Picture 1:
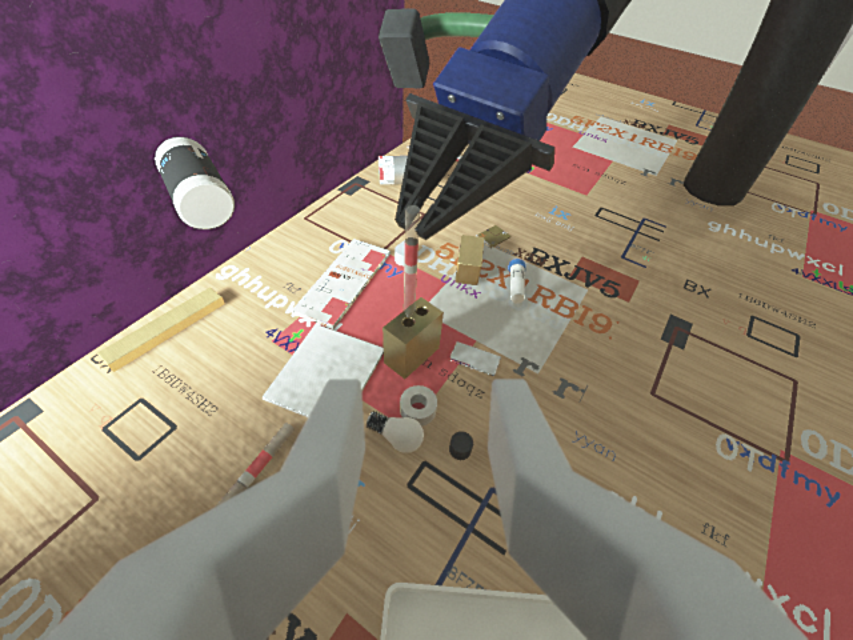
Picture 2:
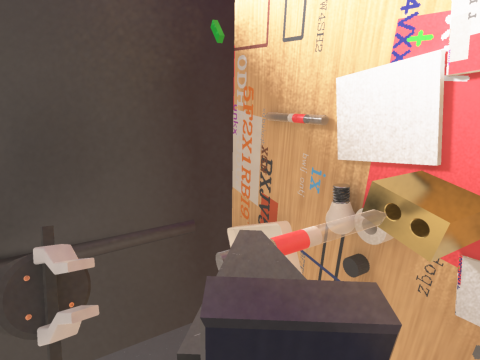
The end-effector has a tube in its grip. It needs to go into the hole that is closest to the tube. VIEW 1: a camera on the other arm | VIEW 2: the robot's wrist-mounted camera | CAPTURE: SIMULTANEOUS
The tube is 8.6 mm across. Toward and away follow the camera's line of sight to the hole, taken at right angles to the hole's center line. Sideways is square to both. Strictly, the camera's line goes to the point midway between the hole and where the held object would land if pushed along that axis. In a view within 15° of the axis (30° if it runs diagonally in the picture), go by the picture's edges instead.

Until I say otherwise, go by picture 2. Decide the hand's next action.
It's lined up and straight, so slide it straight in.
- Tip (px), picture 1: (408, 316)
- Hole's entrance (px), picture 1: (408, 321)
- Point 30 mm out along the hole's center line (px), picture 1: (409, 294)
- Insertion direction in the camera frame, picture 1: [-0.05, 0.65, 0.76]
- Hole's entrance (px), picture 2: (392, 212)
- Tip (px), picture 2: (385, 214)
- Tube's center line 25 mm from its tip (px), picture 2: (351, 224)
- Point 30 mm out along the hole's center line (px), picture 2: (353, 223)
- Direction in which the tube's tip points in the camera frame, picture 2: [0.89, -0.14, 0.44]
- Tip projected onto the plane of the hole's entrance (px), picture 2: (392, 212)
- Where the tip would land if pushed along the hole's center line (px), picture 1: (408, 321)
